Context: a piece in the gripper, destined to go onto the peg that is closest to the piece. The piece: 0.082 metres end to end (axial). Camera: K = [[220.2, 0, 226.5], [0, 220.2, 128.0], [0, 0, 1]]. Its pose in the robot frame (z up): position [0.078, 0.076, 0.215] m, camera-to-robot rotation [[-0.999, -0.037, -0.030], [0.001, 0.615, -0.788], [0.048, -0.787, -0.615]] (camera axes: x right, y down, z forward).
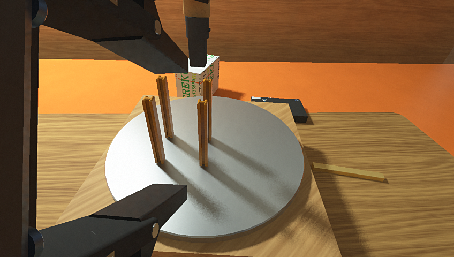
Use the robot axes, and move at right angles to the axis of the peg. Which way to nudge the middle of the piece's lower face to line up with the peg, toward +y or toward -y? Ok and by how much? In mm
3.5 mm -y
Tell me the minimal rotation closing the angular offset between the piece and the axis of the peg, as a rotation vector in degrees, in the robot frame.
[0, 0, 0]
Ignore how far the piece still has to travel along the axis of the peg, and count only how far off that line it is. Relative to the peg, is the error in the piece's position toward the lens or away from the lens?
Toward the lens
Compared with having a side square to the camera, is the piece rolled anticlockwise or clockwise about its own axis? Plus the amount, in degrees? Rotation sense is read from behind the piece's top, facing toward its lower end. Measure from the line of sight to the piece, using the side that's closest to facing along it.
Unclear from this view: probably between 17.0° clockwise and 14.0° anticlockwise. I'd look again from closer, or from another side.
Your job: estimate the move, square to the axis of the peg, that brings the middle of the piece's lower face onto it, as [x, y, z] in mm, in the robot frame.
[-6.8, -3.5, 0.0]
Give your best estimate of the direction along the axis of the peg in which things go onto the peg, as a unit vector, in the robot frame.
[0.00, 0.00, -1.00]
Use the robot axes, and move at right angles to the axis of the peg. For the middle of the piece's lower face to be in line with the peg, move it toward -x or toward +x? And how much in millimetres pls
6.8 mm -x
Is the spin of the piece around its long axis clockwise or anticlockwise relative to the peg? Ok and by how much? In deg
Unclear from this view: somewhere between 6.0° clockwise and 25.0° anticlockwise. I'd look again from closer, or from another side.
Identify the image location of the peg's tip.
(207, 79)
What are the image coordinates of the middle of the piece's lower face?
(198, 64)
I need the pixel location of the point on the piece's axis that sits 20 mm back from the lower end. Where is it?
(197, 37)
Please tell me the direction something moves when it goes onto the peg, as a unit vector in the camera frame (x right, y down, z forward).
[-0.05, 0.79, 0.61]
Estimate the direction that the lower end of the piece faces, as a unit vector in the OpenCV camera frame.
[-0.05, 0.79, 0.61]
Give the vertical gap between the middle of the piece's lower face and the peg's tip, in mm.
14.3
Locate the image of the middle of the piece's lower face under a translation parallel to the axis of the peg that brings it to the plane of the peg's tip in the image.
(199, 81)
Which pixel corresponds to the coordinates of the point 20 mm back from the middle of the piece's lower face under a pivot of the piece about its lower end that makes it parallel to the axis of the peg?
(197, 37)
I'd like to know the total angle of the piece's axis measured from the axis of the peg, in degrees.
0.0
